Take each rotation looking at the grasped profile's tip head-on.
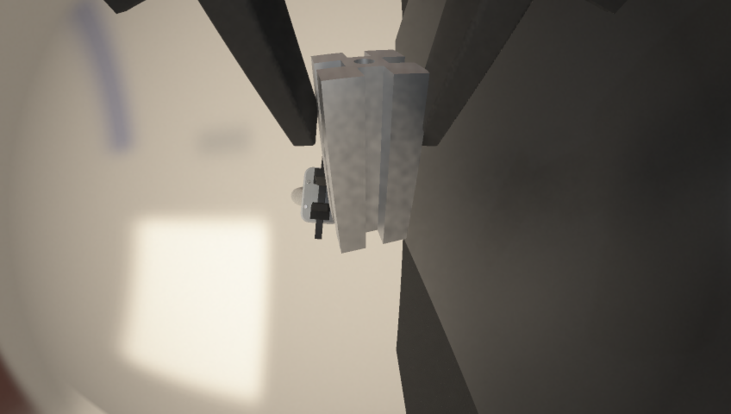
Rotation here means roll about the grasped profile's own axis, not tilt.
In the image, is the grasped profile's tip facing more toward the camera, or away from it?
Away

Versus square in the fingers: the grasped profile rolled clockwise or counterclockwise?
Clockwise
